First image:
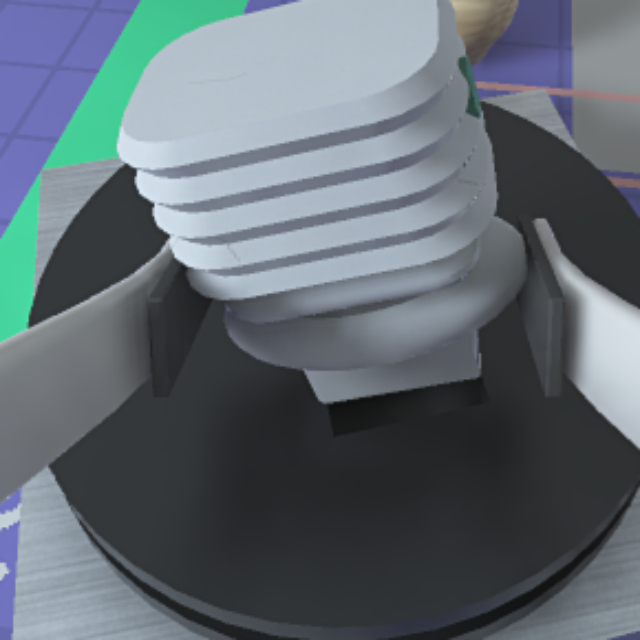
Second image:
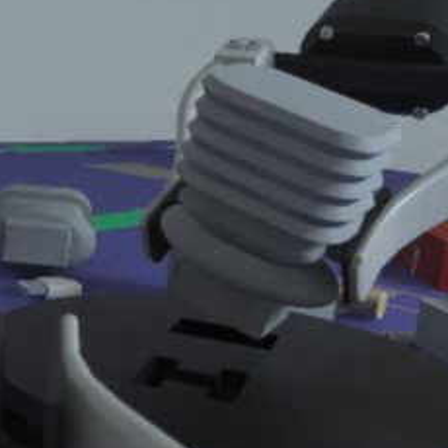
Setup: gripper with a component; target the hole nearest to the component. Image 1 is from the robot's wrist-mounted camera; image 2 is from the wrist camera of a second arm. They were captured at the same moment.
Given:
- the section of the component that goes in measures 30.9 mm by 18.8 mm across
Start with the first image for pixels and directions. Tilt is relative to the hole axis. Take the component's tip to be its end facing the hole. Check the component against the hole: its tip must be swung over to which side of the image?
Left
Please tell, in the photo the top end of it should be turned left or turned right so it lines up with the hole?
right
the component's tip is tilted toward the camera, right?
yes
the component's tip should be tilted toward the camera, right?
no
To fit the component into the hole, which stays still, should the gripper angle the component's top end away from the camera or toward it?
Angle the top end 9 degrees toward the camera.
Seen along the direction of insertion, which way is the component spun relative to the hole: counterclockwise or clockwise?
It's spun clockwise.
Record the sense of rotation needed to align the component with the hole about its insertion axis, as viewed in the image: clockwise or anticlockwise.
anticlockwise
